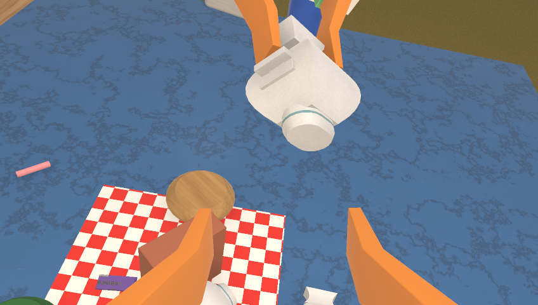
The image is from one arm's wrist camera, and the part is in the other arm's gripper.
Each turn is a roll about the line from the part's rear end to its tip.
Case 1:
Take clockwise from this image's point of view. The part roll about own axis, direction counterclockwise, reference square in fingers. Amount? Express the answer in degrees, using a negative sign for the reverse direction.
-23

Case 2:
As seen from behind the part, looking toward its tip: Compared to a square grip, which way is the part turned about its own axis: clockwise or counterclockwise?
Counterclockwise

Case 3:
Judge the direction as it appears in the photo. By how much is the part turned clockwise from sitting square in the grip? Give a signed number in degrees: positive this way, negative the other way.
23

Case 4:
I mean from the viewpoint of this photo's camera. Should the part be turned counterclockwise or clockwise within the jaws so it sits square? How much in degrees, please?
Counterclockwise, 23°
